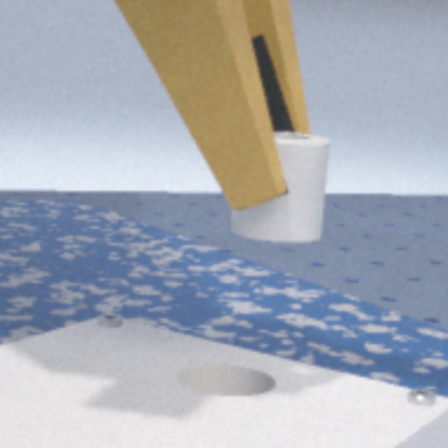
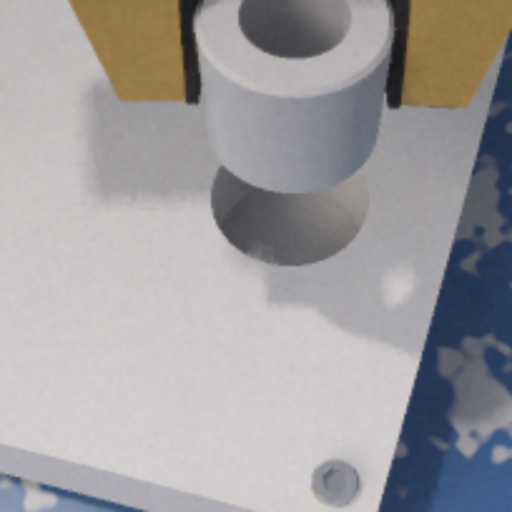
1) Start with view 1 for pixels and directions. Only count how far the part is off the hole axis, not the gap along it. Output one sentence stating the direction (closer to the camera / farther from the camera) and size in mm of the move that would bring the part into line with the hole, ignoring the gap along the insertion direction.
Move it 2 mm farther from the camera.
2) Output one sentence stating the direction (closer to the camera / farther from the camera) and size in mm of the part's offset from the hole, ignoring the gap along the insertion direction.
The part is 2 mm closer to the camera.
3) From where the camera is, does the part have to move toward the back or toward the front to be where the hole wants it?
back
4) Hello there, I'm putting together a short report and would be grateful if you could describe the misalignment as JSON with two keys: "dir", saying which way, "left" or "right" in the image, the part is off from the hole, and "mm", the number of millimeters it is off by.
{"dir": "right", "mm": 7}
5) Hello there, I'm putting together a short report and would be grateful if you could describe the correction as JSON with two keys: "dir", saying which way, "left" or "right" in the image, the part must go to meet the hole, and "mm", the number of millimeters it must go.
{"dir": "left", "mm": 7}
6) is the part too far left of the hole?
no
